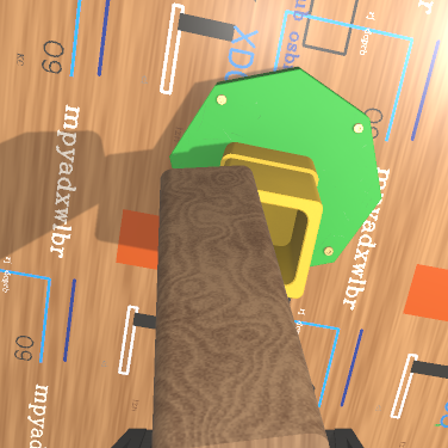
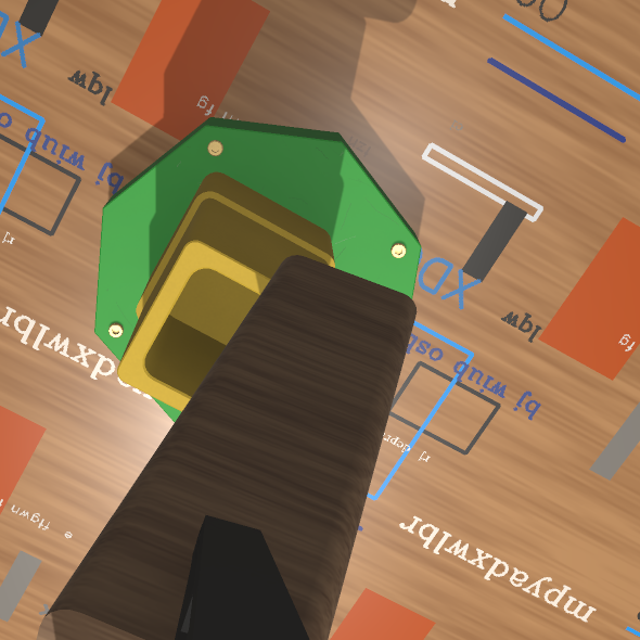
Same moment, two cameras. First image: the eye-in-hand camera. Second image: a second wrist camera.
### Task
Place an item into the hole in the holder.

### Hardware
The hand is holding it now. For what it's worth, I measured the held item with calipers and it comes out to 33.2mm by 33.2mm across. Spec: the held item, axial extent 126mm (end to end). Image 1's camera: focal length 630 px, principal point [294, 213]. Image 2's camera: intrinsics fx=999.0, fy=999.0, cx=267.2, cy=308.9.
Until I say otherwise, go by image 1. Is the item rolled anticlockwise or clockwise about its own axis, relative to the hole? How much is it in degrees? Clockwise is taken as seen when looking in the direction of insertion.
12° anticlockwise

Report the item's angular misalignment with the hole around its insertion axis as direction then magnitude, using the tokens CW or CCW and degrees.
CCW 12

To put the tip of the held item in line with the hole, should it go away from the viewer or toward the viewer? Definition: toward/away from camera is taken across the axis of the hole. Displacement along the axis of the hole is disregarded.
Away

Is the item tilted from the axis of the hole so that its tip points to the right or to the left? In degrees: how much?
9° left

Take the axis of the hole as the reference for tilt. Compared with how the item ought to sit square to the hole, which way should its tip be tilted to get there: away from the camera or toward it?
Away from the camera

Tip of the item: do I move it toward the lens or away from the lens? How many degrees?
Away from the lens, 9°

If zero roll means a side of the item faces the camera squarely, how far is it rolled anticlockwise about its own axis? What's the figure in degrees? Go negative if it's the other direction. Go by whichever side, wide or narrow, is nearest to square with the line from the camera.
-4
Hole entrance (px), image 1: [261, 243]
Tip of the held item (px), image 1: [208, 208]
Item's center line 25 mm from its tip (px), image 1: [212, 242]
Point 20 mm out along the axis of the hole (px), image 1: [260, 260]
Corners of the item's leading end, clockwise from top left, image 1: [159, 169], [253, 164], [254, 244], [166, 250]
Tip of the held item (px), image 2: [331, 336]
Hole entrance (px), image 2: [225, 347]
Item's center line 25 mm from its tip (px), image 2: [309, 383]
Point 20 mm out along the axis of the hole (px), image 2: [220, 377]
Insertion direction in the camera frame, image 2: [0.02, -0.32, 0.95]
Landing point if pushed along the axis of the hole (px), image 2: [327, 306]
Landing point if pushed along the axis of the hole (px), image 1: [213, 192]
